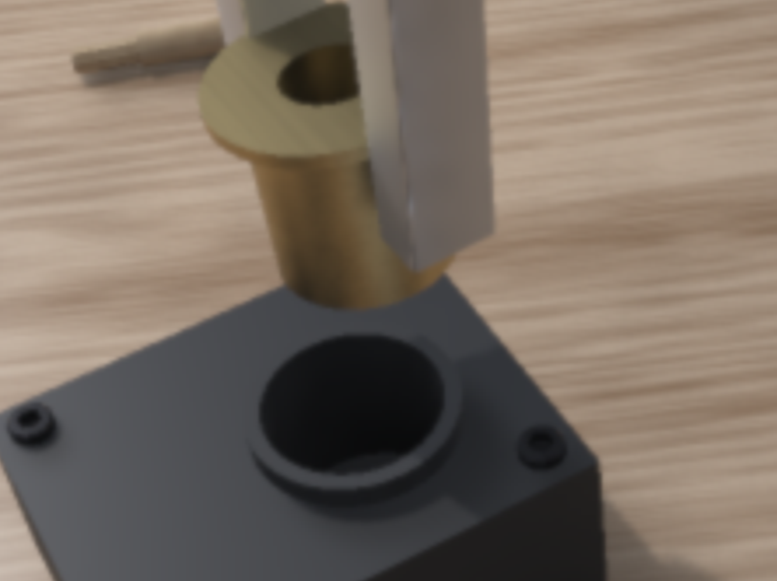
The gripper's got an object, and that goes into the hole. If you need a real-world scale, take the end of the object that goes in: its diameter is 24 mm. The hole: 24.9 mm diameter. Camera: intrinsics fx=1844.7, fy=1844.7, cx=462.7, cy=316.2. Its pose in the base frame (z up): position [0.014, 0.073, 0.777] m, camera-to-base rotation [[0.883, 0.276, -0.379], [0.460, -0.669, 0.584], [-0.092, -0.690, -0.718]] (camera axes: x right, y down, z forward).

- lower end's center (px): (368, 248)
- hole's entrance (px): (351, 401)
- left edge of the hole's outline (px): (259, 419)
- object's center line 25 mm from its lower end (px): (333, 89)
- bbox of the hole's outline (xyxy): [258, 333, 444, 475]
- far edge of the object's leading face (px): (357, 194)
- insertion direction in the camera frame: [0.09, 0.69, 0.72]
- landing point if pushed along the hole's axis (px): (384, 336)
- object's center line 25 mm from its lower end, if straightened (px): (341, 99)

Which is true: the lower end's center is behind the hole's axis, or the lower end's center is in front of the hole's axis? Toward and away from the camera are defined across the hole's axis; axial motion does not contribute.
behind

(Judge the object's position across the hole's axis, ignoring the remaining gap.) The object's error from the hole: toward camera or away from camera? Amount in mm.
Away from camera, 10.6 mm.

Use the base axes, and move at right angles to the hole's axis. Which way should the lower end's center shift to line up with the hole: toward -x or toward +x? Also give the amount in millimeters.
+x, 1.7 mm

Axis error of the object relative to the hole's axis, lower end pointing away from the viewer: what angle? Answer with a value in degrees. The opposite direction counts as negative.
-5

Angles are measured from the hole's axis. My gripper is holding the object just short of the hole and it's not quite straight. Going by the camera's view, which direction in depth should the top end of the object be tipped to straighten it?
Toward the camera

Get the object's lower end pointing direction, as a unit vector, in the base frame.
[0.08, -0.05, -1.00]

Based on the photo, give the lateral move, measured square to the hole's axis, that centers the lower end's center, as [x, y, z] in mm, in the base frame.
[1.7, -12.0, 0.0]

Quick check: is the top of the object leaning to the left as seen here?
Yes.

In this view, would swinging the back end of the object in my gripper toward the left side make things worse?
Yes
